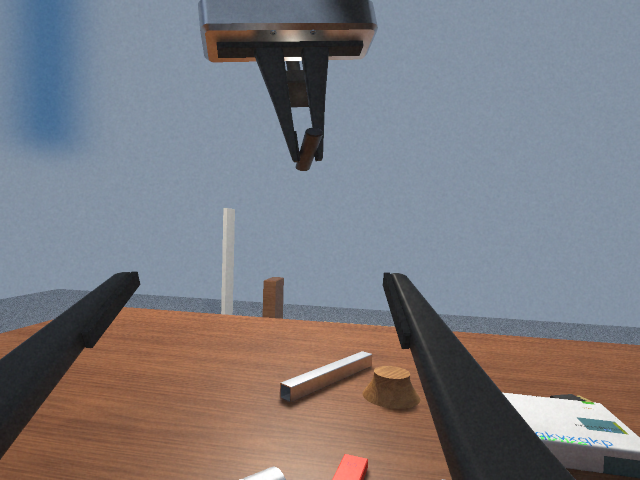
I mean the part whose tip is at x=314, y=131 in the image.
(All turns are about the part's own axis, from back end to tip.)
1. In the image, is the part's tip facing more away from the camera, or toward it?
Toward
